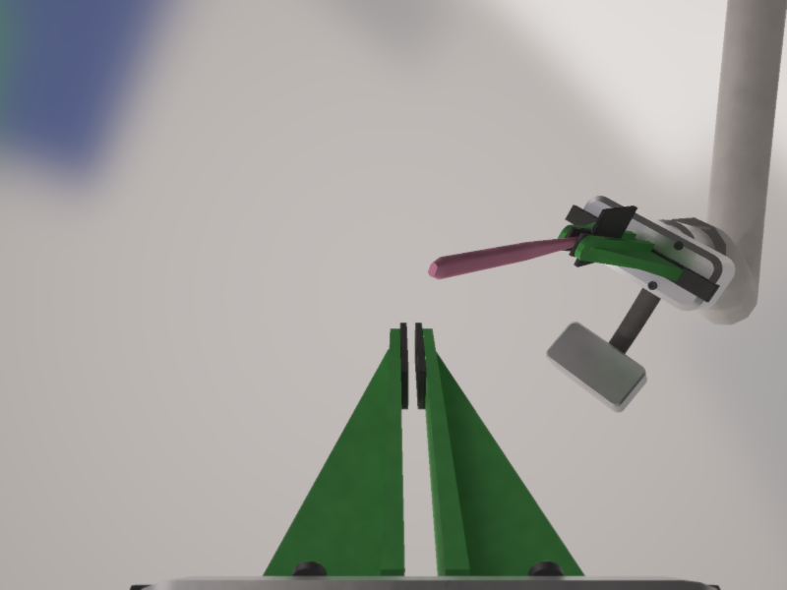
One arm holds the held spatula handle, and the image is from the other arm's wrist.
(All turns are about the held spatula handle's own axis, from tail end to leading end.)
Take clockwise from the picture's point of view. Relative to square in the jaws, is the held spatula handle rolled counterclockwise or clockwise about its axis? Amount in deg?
0°
